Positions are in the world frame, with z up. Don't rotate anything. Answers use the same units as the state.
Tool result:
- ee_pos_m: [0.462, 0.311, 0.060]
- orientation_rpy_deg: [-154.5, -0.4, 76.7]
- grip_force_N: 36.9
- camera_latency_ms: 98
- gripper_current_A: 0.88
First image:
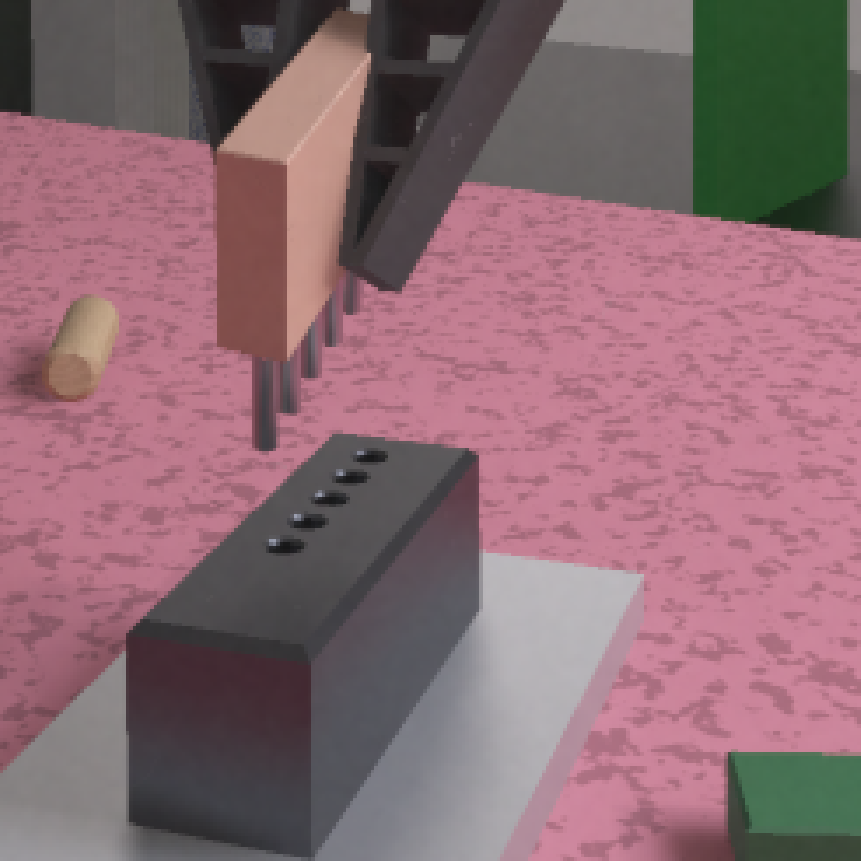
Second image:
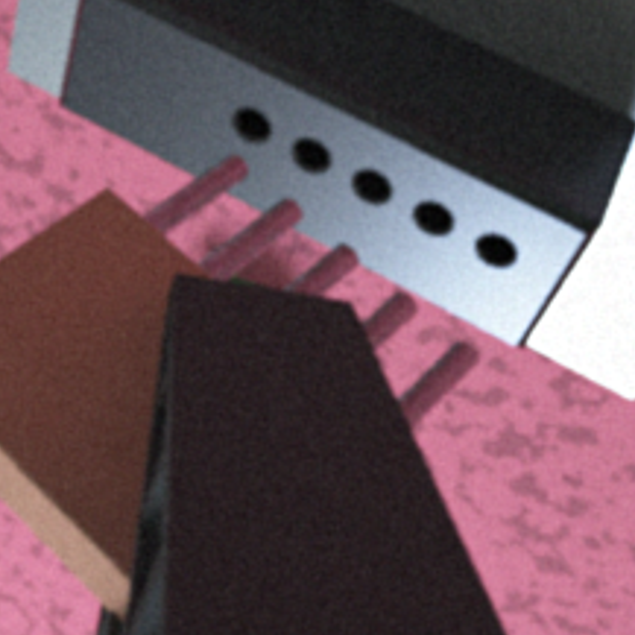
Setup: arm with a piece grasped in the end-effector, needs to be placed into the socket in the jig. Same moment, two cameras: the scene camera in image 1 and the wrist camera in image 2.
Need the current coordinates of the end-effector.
[0.462, 0.311, 0.060]
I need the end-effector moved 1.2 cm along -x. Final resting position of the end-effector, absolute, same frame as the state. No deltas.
[0.450, 0.311, 0.060]
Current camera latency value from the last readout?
98 ms
